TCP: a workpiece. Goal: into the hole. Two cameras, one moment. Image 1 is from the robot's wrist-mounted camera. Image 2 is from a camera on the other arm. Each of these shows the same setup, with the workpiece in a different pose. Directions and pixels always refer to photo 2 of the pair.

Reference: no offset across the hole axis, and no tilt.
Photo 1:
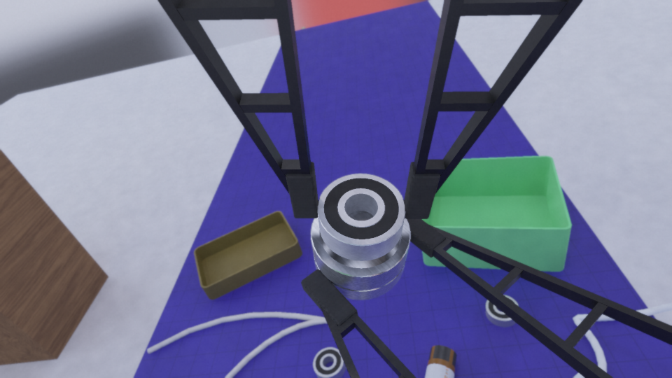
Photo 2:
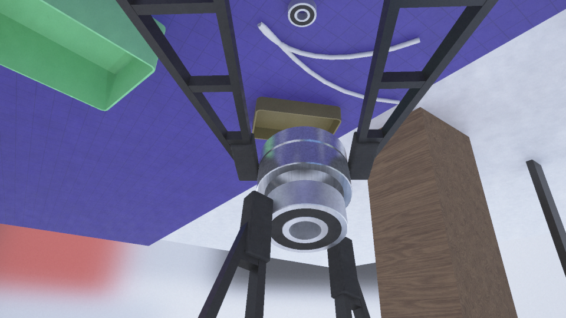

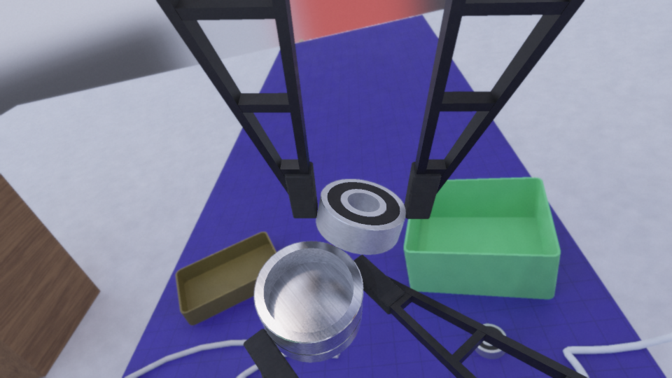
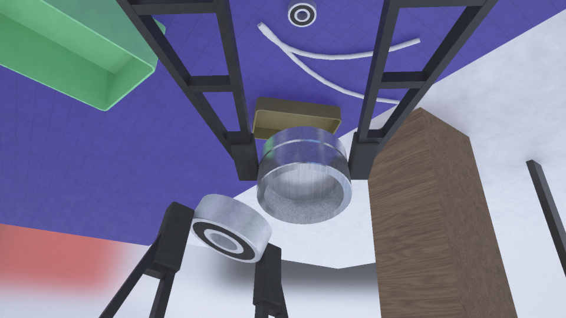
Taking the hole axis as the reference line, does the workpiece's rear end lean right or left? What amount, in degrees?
left, 20°

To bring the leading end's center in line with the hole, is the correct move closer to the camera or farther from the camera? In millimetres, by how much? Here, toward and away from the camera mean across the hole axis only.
closer, 8.6 mm
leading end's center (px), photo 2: (236, 218)
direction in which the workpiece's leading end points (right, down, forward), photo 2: [0.37, -0.73, 0.58]

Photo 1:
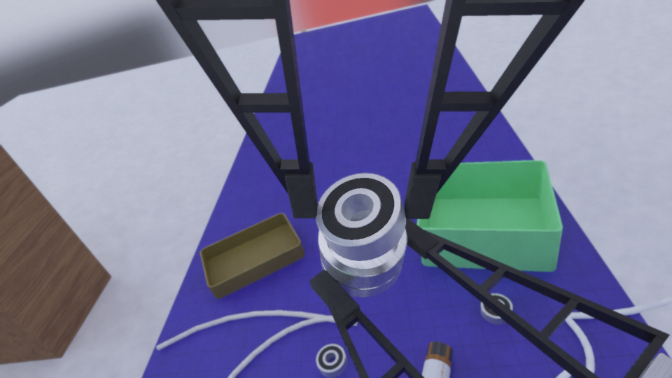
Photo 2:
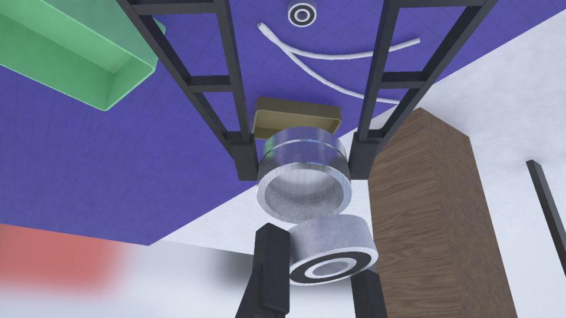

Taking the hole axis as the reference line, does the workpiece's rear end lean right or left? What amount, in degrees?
right, 11°

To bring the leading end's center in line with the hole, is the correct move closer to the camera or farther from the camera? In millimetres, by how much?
farther, 6.6 mm
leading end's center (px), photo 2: (322, 237)
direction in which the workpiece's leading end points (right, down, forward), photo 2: [-0.18, -0.79, 0.59]

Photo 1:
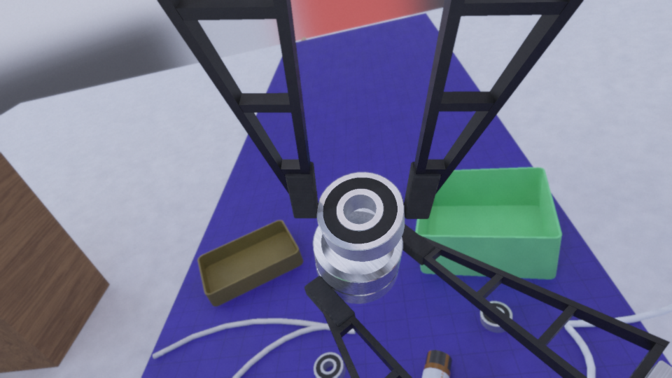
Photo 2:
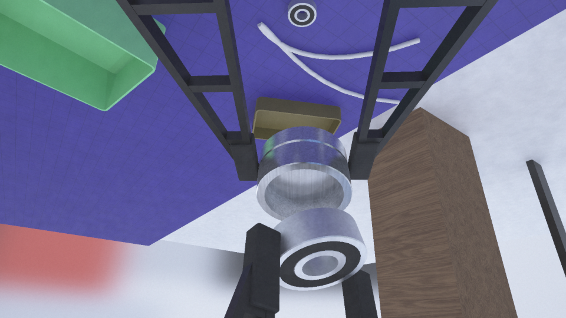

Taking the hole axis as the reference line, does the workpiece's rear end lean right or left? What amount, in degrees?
right, 11°

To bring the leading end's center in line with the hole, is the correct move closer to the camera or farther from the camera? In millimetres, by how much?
farther, 5.3 mm
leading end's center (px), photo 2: (312, 237)
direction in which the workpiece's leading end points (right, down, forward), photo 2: [-0.17, -0.66, 0.74]

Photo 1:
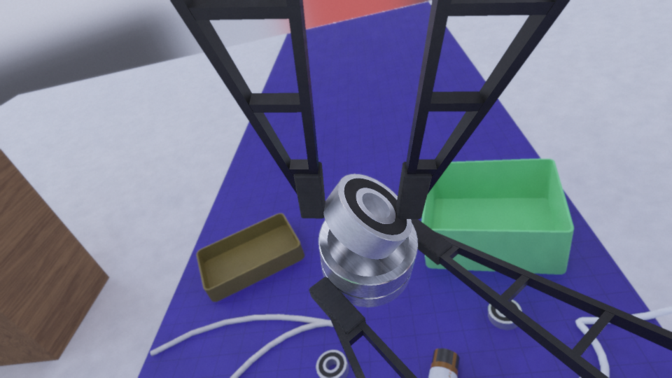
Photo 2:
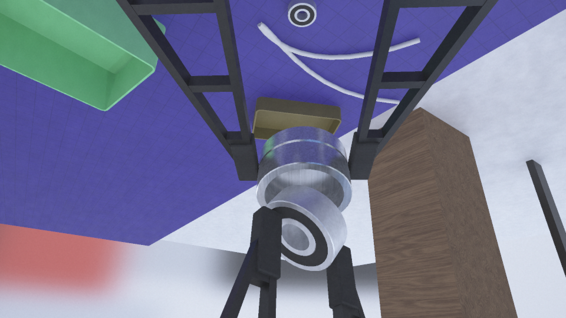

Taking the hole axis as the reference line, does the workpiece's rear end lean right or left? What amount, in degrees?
left, 31°

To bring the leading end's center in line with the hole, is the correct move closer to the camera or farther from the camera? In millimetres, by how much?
closer, 2.9 mm
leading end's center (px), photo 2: (309, 219)
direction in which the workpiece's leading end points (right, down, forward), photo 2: [0.54, -0.46, 0.70]

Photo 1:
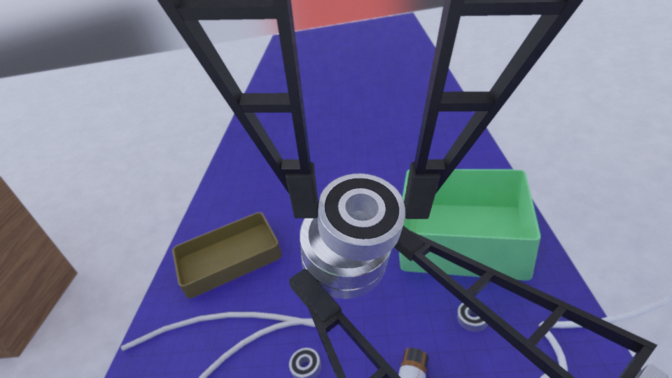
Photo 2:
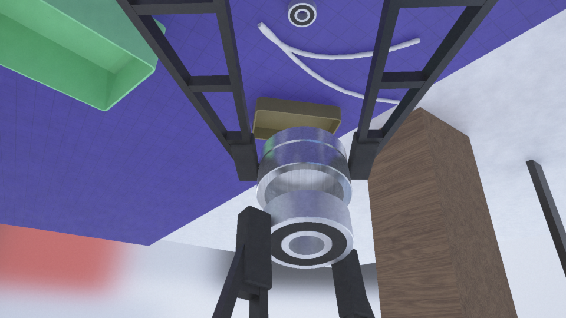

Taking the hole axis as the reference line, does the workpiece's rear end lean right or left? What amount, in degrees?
0°

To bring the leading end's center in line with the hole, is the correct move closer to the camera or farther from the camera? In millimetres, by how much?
farther, 6.6 mm
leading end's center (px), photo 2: (305, 218)
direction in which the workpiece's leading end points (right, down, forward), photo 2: [0.02, -0.69, 0.72]
